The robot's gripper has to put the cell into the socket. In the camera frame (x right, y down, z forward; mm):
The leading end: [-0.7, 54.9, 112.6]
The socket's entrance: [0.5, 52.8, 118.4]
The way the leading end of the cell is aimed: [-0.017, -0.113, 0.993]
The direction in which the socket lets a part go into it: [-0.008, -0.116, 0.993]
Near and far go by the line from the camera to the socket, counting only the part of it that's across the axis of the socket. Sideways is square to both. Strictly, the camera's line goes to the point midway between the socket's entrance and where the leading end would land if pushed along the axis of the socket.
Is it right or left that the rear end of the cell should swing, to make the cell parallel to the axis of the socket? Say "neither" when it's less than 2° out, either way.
neither
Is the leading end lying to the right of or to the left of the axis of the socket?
left
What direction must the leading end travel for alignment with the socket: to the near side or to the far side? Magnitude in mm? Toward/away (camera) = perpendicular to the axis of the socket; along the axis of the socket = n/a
near side, 1.4 mm
